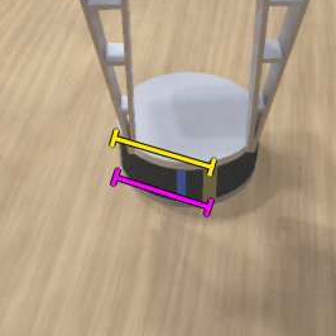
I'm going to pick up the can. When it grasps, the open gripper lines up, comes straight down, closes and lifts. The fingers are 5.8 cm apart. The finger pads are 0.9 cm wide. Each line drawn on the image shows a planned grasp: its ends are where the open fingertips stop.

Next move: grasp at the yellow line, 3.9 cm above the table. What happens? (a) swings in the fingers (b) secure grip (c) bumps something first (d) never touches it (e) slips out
d
